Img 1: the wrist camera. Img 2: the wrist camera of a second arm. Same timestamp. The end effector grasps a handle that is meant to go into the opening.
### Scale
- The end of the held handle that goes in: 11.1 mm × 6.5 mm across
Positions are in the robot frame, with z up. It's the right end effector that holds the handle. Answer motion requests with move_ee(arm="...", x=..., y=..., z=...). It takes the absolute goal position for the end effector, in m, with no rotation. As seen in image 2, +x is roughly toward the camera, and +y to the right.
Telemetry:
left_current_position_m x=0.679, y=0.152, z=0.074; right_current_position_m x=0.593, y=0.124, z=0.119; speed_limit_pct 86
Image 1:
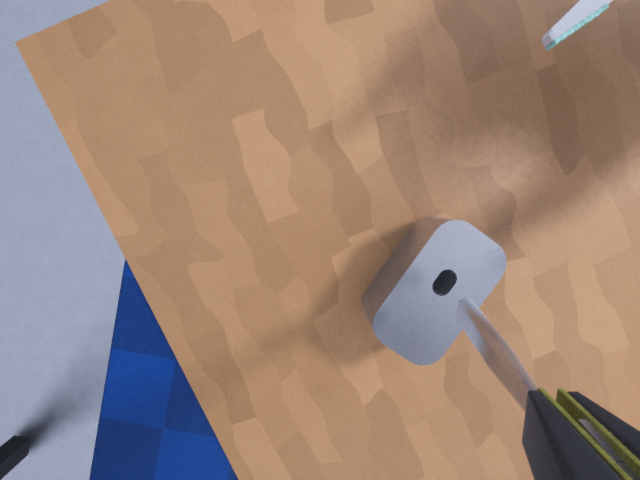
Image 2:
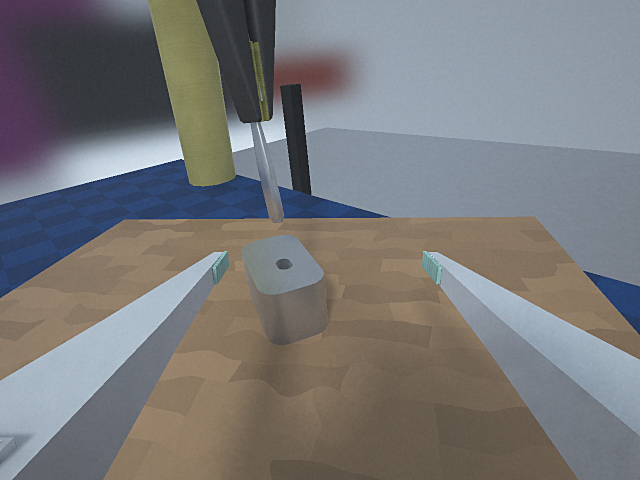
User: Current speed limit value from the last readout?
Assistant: 86%
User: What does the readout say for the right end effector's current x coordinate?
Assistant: 0.593
